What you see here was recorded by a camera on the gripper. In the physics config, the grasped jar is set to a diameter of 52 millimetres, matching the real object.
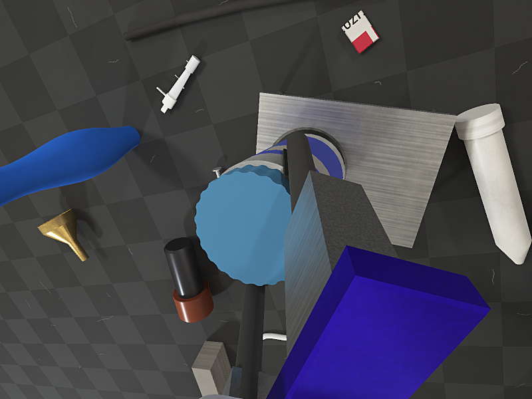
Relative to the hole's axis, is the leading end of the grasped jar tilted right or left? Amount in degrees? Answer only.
Right, 7°

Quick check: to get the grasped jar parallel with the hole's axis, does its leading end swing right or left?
Left

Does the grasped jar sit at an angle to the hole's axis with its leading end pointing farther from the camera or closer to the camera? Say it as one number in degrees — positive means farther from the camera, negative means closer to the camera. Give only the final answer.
4

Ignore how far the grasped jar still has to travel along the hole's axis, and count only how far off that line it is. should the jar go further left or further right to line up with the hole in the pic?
further left
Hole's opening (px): (306, 167)
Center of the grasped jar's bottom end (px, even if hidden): (306, 171)
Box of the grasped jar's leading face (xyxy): [273, 136, 342, 204]
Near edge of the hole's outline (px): (320, 133)
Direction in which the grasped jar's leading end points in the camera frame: [0.34, -0.31, 0.89]
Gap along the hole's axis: 9 mm
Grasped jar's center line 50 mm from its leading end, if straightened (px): (293, 202)
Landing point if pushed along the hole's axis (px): (308, 167)
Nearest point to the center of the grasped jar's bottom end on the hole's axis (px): (304, 171)
